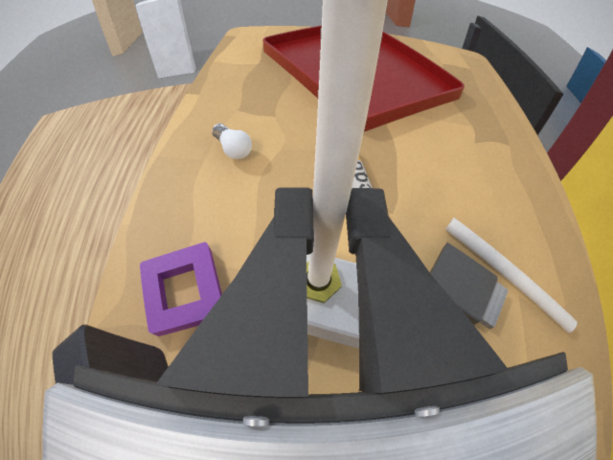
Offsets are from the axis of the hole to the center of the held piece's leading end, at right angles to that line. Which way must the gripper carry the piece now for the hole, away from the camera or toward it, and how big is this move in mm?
Toward the camera, 1.1 mm.
